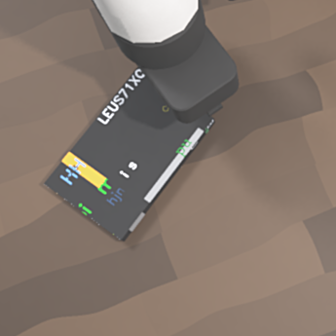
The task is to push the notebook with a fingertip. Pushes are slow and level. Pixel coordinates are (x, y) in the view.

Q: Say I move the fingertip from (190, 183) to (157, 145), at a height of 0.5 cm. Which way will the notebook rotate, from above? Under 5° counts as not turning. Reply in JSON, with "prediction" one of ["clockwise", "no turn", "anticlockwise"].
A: {"prediction": "anticlockwise"}
